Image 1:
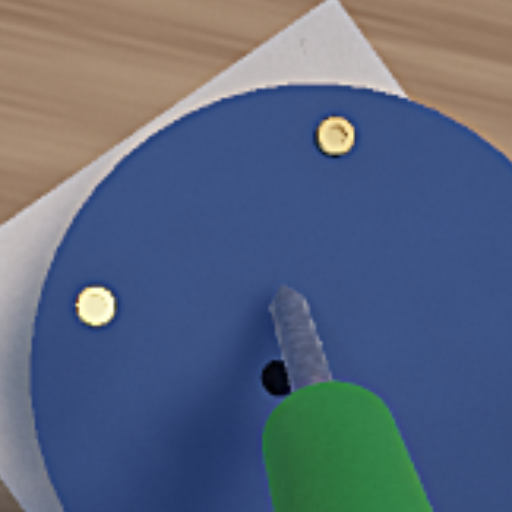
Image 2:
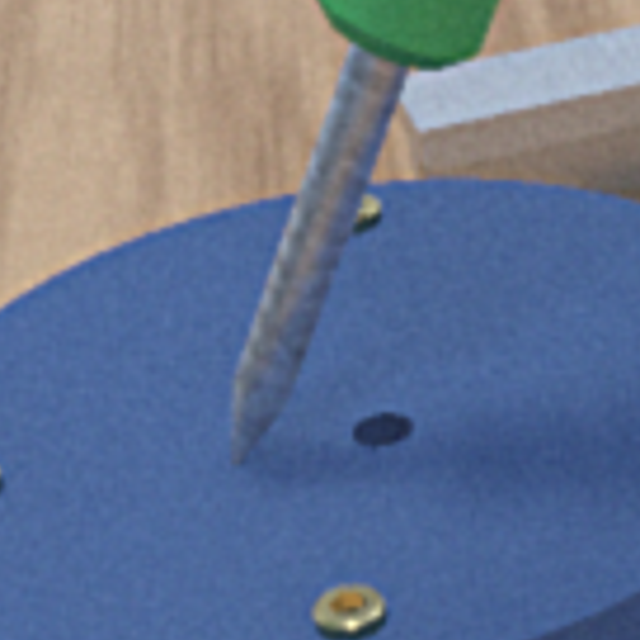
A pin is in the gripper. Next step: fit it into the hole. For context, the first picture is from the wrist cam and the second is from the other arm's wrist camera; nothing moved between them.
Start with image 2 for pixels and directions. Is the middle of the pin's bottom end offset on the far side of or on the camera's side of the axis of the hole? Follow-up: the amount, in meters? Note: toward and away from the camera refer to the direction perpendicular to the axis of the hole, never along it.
camera's side, 0.0014 m
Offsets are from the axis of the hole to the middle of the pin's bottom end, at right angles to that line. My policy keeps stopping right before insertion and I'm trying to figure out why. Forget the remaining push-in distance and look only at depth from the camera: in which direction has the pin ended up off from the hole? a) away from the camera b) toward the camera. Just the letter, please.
b
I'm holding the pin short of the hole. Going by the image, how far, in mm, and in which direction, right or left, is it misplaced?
12.6 mm, left
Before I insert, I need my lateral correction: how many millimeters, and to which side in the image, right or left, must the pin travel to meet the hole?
12.6 mm, right
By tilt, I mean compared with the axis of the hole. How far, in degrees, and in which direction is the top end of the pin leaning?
29° to the right
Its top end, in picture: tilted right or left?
right
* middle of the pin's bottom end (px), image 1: [282, 286]
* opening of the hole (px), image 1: [280, 377]
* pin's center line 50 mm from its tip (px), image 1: [344, 493]
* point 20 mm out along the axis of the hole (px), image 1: [315, 375]
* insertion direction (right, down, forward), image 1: [-0.07, 0.06, 1.00]
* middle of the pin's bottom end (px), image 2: [235, 464]
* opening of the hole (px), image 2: [382, 429]
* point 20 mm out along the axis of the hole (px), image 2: [337, 213]
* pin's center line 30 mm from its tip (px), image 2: [350, 139]
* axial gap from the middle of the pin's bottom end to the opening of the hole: 0.0003 m
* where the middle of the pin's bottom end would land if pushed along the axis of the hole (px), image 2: [236, 467]
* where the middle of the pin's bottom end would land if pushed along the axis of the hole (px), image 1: [281, 286]
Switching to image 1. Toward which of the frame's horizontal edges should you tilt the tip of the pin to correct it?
Toward the bottom edge
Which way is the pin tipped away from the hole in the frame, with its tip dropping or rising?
rising
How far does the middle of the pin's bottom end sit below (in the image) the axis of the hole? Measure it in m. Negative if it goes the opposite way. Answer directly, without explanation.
-0.0126
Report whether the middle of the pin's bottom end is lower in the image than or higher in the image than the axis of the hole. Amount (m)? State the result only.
higher, 0.0126 m
